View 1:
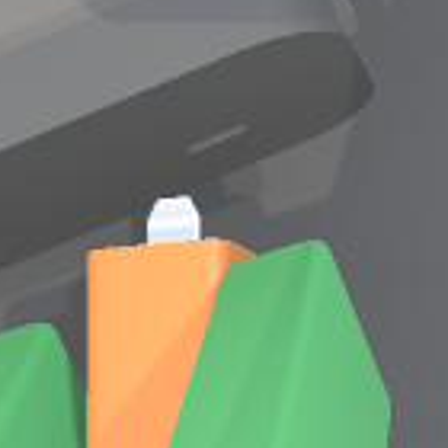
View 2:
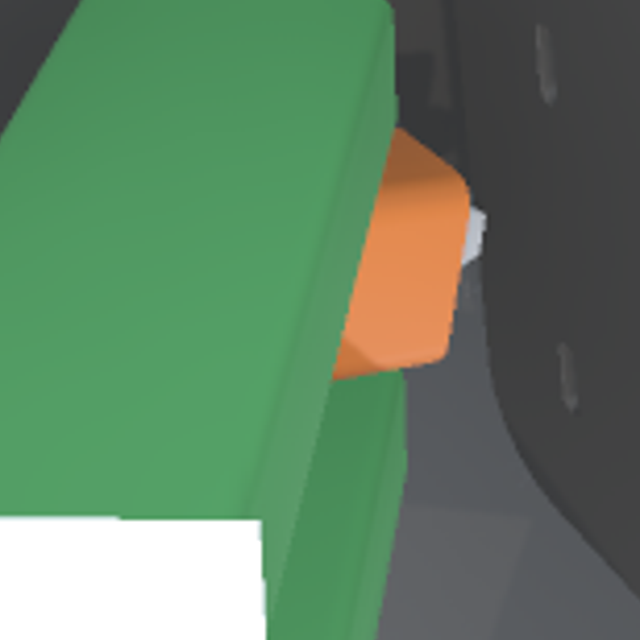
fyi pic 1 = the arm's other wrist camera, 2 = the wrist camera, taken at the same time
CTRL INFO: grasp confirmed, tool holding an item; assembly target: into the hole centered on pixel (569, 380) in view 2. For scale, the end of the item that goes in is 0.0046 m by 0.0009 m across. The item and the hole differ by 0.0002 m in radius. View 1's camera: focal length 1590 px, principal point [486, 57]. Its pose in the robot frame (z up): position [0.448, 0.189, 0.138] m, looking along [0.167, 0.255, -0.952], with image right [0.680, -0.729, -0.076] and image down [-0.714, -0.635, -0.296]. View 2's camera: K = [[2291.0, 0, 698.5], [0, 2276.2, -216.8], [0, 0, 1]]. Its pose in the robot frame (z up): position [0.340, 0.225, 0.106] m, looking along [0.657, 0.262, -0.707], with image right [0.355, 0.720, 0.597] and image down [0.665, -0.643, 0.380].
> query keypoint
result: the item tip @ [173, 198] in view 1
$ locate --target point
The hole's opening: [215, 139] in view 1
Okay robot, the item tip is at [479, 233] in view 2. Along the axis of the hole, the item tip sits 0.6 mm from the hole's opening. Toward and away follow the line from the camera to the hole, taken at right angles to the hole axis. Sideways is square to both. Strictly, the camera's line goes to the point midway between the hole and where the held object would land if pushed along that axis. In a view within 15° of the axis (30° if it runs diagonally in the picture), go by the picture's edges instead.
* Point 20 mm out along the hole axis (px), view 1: [304, 377]
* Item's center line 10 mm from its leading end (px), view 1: [174, 319]
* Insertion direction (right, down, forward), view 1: [-0.38, -0.87, 0.30]
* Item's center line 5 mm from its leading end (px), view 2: [408, 244]
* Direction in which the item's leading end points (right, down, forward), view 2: [0.78, 0.00, 0.63]
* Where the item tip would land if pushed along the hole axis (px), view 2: [488, 229]
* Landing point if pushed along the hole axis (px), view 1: [171, 192]
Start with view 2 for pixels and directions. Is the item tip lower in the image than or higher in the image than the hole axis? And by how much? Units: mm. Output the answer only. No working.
10.1 mm higher
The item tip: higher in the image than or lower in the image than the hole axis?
Higher
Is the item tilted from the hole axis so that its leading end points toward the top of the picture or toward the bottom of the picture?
Down
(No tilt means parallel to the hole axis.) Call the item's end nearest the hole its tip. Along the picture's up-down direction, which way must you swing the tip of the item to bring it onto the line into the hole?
Upward
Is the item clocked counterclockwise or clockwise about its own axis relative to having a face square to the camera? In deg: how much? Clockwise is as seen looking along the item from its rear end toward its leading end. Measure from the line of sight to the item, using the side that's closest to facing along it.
30° clockwise
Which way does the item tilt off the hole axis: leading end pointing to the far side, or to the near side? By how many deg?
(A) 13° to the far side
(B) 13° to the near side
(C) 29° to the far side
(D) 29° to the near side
A
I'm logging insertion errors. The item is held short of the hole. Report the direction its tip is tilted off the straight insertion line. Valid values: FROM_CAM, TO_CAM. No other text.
FROM_CAM
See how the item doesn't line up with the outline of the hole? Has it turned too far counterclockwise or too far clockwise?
counterclockwise
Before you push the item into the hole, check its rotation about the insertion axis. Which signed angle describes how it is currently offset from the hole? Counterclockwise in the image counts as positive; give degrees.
+6°
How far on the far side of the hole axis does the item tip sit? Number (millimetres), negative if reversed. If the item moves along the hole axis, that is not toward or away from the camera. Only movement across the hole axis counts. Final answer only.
1.3
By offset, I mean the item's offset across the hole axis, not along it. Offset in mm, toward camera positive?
-1.3 mm
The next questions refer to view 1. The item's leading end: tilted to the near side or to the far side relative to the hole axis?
Near side
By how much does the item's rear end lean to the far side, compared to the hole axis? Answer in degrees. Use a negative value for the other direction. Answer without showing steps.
4
